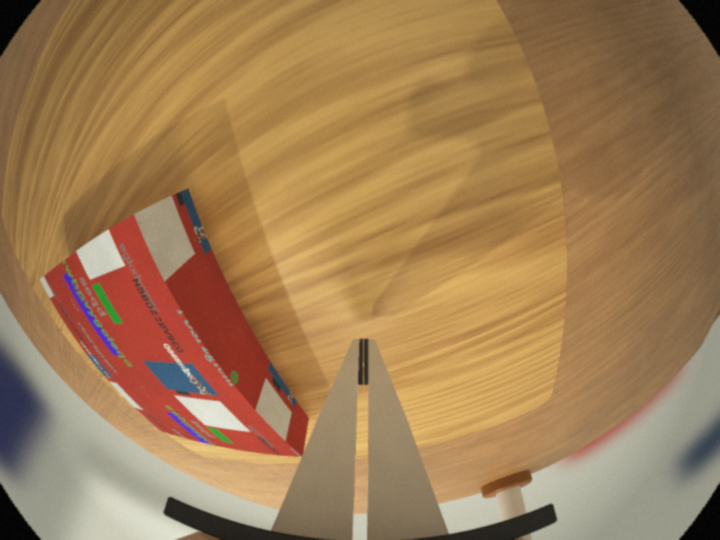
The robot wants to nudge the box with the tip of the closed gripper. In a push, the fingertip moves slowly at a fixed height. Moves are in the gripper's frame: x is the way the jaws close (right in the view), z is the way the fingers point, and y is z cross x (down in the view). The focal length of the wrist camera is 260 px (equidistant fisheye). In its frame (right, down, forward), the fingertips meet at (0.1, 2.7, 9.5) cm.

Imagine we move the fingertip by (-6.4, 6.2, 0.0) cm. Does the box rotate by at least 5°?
Yes.

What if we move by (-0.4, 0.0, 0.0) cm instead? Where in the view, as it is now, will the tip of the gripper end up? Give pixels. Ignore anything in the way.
(354, 341)

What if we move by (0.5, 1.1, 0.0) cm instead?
(376, 361)
